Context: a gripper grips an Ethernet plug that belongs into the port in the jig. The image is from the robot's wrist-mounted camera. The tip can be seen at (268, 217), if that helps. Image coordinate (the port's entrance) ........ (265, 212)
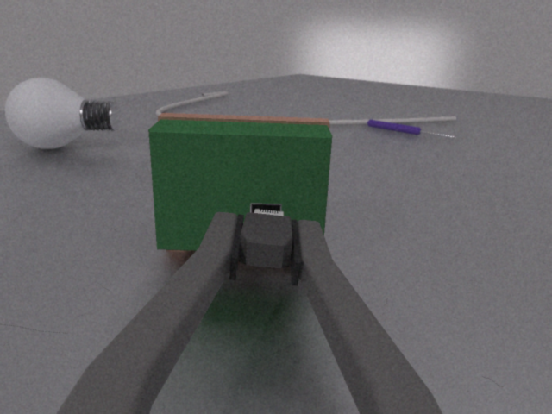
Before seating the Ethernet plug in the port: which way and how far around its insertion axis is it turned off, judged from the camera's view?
clockwise 4°
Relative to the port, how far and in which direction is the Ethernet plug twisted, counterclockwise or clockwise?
It's twisted 4° clockwise.
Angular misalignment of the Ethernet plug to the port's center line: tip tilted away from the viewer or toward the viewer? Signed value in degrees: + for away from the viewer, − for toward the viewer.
+8
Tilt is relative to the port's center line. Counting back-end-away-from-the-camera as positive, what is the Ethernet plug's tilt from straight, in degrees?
-8 degrees
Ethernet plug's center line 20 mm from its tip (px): (267, 232)
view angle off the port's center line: 23°
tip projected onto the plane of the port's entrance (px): (268, 211)
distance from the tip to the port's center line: 1.3 mm
